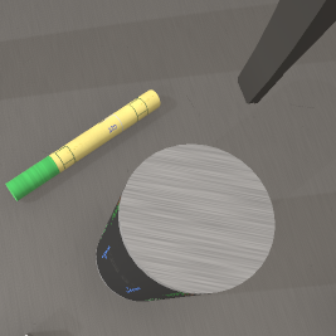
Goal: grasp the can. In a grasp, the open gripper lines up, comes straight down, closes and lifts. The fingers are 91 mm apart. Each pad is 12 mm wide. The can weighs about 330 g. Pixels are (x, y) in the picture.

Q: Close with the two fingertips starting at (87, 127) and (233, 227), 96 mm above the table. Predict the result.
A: A finger hits the can on the way in.
